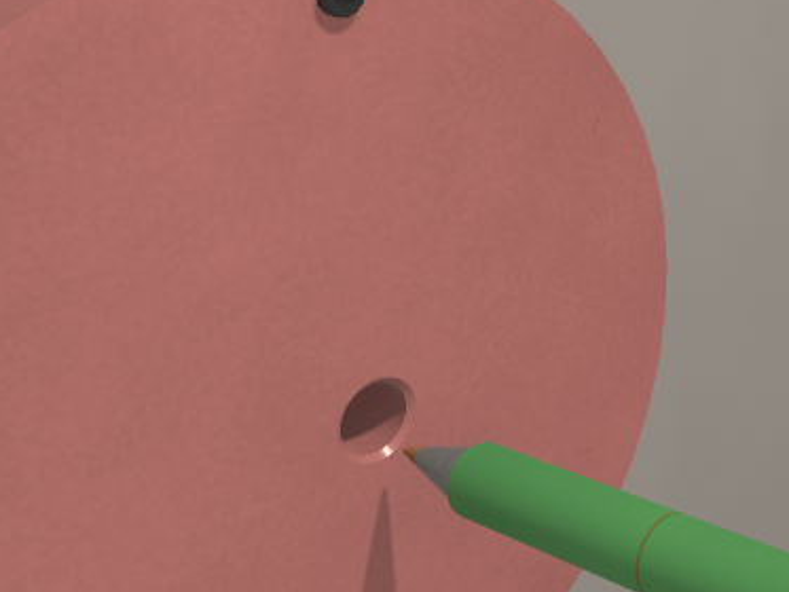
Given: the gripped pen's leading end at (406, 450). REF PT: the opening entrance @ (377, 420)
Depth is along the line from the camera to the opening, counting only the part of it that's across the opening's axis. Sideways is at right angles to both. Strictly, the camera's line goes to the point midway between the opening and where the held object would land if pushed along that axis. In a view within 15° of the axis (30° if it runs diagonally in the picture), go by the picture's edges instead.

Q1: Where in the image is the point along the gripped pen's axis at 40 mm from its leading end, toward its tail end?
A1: (663, 553)

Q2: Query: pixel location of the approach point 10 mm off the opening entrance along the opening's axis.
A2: (431, 448)

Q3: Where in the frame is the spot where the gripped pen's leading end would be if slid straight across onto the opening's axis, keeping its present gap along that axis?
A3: (396, 430)

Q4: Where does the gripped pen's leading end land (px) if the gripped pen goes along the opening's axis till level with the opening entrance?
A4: (387, 440)

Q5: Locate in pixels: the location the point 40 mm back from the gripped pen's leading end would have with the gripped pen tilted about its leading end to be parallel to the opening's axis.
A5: (661, 587)

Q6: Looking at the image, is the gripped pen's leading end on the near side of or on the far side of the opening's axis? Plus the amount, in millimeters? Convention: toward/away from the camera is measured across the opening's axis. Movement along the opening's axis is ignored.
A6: Far side, 2.6 mm

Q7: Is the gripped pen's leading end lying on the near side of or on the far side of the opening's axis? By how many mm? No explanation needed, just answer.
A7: Far side, 2.6 mm
